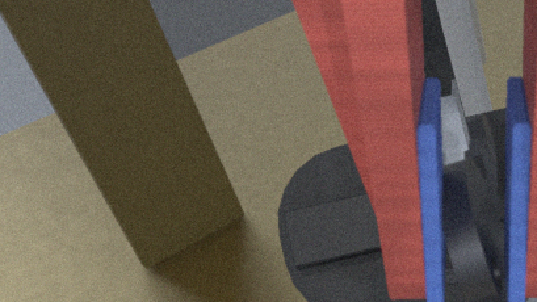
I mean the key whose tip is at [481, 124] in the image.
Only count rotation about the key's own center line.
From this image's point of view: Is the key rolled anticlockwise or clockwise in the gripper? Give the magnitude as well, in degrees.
Anticlockwise, 19°
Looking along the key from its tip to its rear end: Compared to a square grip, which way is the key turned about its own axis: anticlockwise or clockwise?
Clockwise
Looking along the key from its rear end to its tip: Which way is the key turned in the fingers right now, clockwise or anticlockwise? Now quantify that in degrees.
Anticlockwise, 19°
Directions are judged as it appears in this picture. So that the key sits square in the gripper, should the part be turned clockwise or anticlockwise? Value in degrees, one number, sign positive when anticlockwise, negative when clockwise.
-19
